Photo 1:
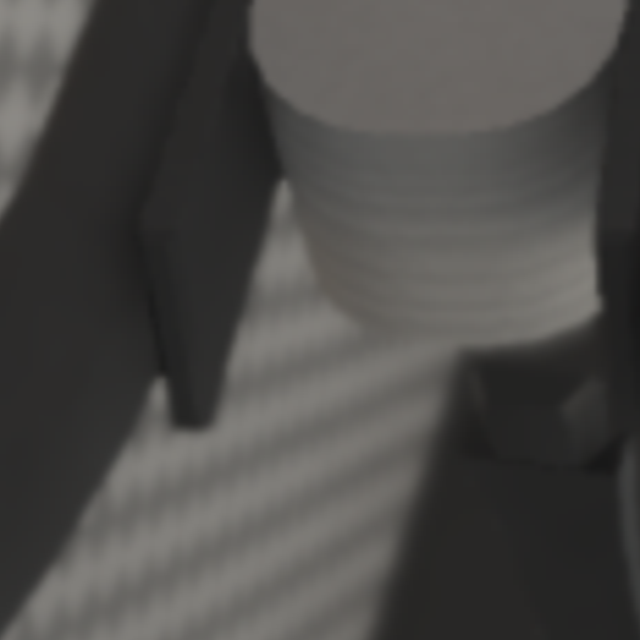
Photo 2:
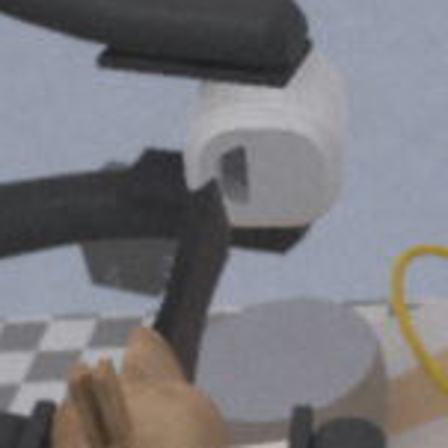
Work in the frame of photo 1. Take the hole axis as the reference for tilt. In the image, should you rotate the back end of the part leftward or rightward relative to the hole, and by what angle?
Leftward, 3.5°
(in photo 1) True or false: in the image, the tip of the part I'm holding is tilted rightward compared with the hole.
False
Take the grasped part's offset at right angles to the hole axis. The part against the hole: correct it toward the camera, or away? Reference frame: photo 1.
away
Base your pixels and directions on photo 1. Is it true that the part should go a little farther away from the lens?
Yes
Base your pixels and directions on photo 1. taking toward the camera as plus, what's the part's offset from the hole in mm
+1.5 mm
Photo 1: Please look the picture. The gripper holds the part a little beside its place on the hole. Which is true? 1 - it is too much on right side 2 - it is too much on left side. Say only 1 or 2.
1
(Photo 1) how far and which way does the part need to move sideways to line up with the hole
1.2 mm left
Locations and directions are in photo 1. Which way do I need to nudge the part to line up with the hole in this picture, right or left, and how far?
Left, 1.2 mm
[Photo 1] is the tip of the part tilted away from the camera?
yes
